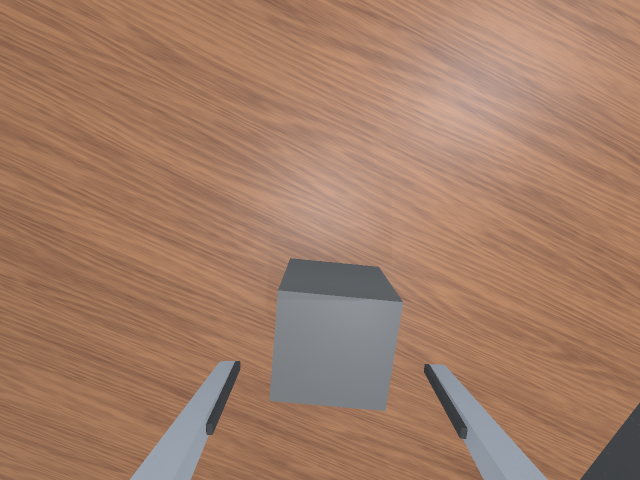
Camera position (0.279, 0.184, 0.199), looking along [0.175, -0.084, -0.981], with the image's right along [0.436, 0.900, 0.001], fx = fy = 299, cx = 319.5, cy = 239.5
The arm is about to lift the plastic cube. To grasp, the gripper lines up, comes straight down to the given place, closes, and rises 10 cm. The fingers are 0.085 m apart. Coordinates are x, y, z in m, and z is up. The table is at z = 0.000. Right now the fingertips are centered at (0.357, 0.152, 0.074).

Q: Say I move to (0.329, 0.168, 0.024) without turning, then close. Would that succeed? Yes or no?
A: No
